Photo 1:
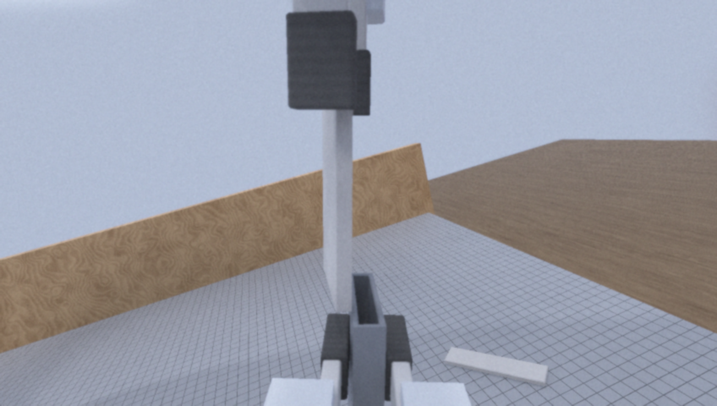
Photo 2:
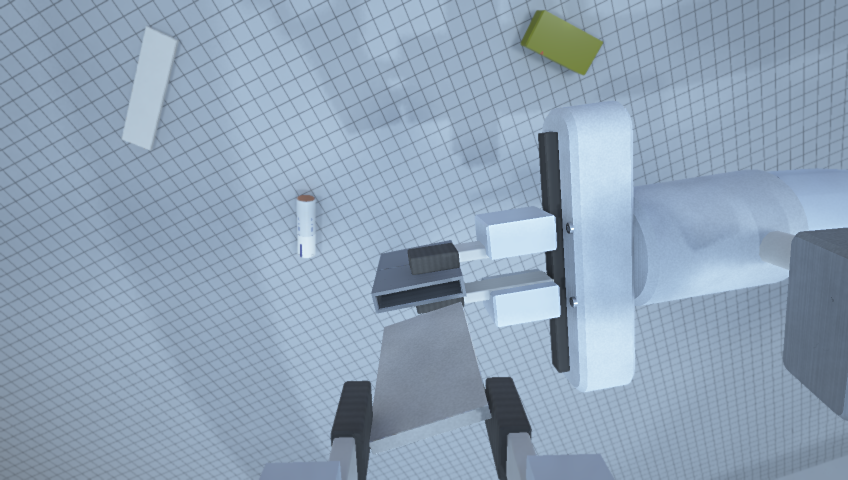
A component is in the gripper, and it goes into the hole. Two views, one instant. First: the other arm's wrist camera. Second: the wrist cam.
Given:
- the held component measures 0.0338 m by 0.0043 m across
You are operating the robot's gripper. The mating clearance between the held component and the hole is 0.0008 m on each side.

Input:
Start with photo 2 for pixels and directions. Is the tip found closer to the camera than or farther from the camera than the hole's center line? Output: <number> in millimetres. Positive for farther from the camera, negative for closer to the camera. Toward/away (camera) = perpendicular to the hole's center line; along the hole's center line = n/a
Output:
9.3
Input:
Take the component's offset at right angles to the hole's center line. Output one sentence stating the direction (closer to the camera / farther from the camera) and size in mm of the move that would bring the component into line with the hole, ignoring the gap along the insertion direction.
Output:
Move it 9.3 mm closer to the camera.
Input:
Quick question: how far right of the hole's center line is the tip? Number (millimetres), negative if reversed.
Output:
1.6
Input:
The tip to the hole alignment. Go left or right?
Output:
left
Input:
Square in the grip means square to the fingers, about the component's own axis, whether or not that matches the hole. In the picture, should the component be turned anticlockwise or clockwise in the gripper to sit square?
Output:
clockwise
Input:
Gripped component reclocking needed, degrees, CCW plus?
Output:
-18°
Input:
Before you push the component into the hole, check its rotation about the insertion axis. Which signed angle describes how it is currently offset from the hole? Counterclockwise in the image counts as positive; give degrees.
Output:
+8°
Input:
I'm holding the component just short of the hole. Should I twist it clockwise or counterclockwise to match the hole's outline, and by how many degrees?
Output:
Clockwise, 8 degrees.
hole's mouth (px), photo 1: (364, 295)
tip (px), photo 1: (335, 287)
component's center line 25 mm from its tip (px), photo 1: (335, 212)
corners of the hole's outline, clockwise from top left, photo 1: (353, 274), (368, 274), (379, 323), (358, 323)
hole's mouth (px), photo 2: (419, 294)
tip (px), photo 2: (423, 318)
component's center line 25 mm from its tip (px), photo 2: (425, 349)
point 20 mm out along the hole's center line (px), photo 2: (419, 316)
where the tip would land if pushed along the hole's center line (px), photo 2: (423, 315)
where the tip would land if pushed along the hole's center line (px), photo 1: (335, 296)
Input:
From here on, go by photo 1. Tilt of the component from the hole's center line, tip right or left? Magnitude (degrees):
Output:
0 degrees
